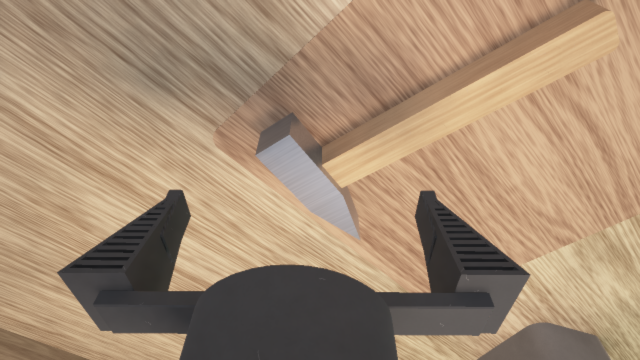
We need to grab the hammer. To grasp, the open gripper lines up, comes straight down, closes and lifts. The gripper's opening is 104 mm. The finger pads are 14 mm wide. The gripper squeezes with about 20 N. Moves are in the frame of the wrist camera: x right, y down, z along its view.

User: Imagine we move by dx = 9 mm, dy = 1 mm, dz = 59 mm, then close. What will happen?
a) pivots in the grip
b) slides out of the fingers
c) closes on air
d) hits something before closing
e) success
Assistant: c
